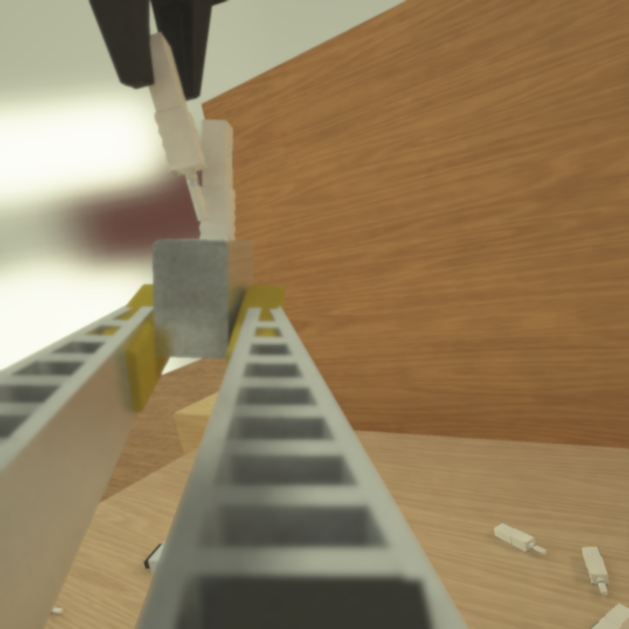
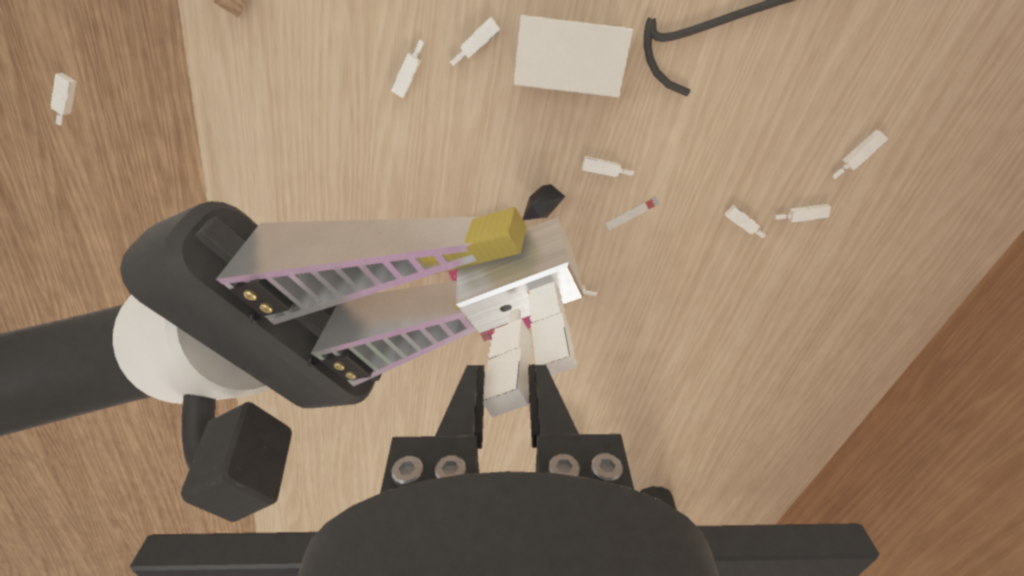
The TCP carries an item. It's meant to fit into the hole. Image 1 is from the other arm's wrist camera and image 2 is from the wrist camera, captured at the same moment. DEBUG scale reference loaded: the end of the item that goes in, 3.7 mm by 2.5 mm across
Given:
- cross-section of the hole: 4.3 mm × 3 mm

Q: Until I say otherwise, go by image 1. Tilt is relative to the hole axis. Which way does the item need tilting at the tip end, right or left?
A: Left
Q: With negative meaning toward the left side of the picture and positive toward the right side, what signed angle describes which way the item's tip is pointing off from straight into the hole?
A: +16°
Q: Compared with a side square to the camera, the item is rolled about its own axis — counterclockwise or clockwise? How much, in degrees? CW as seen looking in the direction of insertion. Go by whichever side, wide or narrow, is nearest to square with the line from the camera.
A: Can't tell exactly from this view: somewhere between 35° clockwise and 5° clockwise. I'd look again from closer, or from another side.
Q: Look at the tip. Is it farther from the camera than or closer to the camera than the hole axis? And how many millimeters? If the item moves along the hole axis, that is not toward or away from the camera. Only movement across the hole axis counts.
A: Farther, 3.9 mm
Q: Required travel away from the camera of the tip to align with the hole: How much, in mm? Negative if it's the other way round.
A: -3.9
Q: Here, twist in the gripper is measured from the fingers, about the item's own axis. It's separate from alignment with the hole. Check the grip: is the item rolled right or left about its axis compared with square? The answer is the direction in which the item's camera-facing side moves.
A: Right
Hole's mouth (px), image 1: [206, 240]
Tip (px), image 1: [203, 220]
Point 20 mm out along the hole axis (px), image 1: [205, 152]
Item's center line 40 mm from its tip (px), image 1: [155, 49]
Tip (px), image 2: [515, 312]
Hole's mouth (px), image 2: [505, 308]
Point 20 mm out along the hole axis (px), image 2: [509, 355]
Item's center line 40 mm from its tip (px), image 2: [504, 399]
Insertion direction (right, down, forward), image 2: [-0.06, -0.69, 0.72]
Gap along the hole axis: 4.7 mm
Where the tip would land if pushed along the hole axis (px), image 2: [514, 301]
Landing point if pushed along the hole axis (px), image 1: [204, 239]
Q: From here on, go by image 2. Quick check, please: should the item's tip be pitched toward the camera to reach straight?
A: Yes
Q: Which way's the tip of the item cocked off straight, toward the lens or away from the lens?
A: Away
